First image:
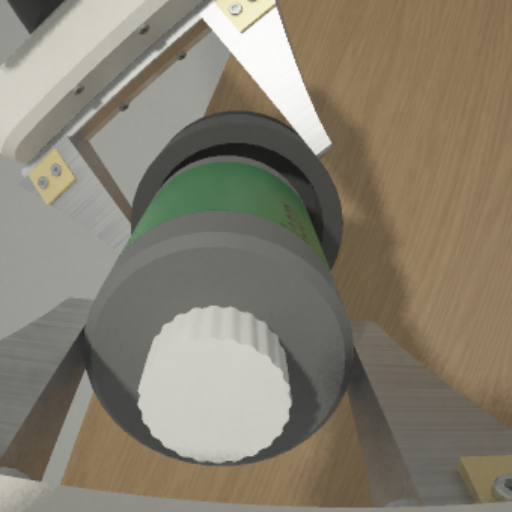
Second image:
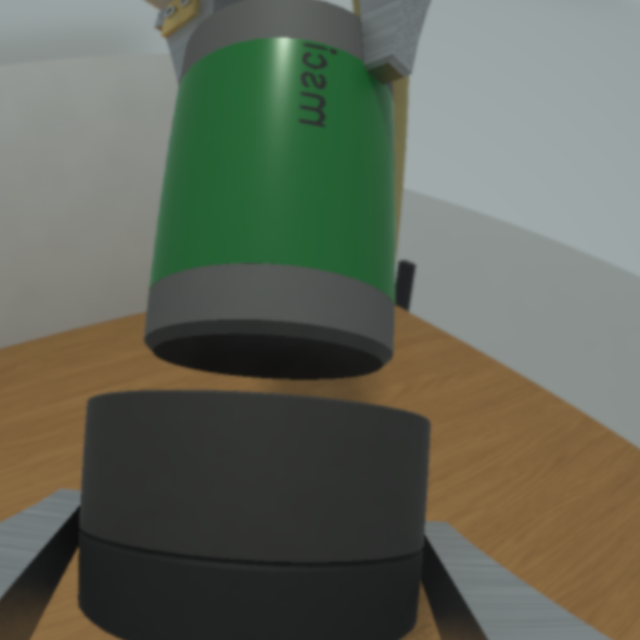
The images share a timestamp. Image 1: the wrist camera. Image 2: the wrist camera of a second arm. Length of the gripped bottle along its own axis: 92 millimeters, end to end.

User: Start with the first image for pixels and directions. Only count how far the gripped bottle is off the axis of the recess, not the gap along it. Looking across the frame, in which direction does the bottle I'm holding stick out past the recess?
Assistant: To the left.

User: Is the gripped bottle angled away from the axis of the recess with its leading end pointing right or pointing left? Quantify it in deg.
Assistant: 0 degrees

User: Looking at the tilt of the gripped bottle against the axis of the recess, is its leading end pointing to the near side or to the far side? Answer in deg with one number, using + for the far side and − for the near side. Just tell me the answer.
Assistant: 0

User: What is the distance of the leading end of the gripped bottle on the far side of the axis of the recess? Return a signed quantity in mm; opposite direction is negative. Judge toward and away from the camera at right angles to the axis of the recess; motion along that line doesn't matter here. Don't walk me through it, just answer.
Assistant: -1.2

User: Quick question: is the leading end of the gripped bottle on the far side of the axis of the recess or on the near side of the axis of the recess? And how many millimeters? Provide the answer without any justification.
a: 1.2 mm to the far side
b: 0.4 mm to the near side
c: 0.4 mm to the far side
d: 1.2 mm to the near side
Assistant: d
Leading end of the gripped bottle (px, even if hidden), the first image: [227, 236]
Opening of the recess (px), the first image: [236, 229]
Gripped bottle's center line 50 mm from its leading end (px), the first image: [222, 302]
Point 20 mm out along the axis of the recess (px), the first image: [235, 249]
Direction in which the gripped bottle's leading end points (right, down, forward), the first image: [0.00, -0.32, 0.95]
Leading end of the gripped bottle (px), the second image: [267, 361]
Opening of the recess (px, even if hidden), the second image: [258, 414]
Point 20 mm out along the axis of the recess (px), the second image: [264, 322]
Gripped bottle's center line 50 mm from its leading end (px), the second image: [281, 153]
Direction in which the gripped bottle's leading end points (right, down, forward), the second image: [-0.06, 1.00, -0.04]
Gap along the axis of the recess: 10.9 mm
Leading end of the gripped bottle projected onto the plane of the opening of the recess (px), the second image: [264, 413]
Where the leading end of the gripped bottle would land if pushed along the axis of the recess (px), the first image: [228, 225]
